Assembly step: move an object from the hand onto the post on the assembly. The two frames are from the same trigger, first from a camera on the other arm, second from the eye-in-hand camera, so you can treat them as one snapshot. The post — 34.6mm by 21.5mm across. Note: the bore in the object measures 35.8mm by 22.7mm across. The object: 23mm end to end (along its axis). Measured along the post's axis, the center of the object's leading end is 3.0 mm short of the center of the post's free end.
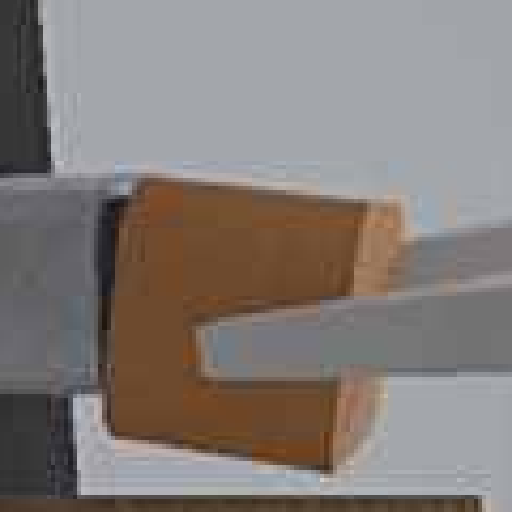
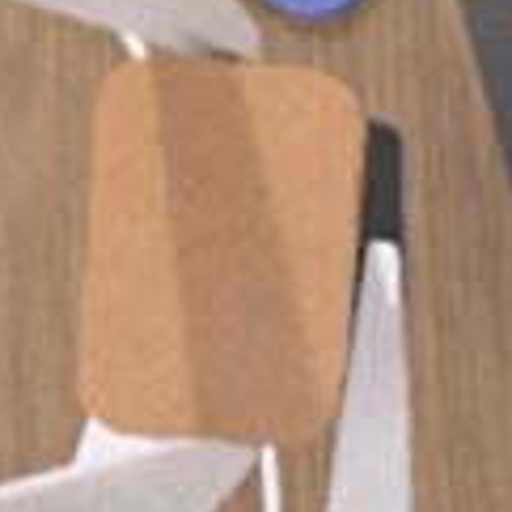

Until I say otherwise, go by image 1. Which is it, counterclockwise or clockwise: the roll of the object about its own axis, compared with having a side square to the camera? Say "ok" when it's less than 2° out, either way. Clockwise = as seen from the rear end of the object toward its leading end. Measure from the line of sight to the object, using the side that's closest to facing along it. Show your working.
Across its leading end, its midline runs from (151, 418) to (180, 178)
Square to the camera, that would run from (148, 419) to (183, 179)
So it's rolled about 5° counterclockwise
Final answer: counterclockwise
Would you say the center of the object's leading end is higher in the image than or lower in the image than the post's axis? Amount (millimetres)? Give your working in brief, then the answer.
Leading end at (166, 299), post at (138, 275)
Gap along the axis ≈ 3.0 mm
Pushed straight on, it lands at (140, 298)
Its miss has a component of 23.2 px down in the image
Scale that way ≈ 8.8 px/mm
Offset = 23.2 / 8.8 = 2.6 mm
Final answer: 2.6 mm lower
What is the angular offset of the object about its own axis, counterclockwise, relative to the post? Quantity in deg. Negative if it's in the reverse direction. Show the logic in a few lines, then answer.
Across its leading end, its midline runs from (151, 418) to (180, 178)
Matched to the post, that would run from (154, 416) to (177, 178)
So it's rolled about 5° clockwise
Final answer: -5
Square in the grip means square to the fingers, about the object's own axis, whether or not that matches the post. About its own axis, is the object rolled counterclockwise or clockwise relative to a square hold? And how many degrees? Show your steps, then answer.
Across its leading end, its midline runs from (151, 418) to (180, 178)
Square in the fingers, that would run from (154, 416) to (178, 178)
So it's rolled about 4° clockwise
Final answer: 4° clockwise
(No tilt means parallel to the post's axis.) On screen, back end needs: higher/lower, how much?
Higher, 7°
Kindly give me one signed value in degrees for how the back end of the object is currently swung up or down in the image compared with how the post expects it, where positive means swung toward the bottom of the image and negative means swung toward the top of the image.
+7°
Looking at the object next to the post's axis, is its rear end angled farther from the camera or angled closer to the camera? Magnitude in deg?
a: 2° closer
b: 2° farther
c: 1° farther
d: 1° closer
a
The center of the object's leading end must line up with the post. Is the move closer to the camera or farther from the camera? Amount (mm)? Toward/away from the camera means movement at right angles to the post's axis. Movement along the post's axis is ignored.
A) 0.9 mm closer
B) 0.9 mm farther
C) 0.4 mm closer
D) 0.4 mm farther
A
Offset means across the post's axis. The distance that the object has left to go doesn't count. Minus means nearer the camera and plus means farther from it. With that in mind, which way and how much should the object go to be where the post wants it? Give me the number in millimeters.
-0.9 mm
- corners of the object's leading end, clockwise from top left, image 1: (126, 170), (222, 183), (196, 396), (94, 446)
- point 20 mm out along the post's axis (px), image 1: (315, 276)
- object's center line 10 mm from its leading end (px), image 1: (252, 311)
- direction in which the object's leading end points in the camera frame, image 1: [-0.96, -0.14, 0.25]
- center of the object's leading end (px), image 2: (245, 235)
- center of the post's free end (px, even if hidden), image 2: (229, 238)
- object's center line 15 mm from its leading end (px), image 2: (229, 246)
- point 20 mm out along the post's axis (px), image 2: (184, 244)
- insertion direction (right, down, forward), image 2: [0.04, -0.02, 1.00]
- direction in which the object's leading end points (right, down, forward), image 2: [-0.08, -0.07, 0.99]
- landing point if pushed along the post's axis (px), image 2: (251, 234)
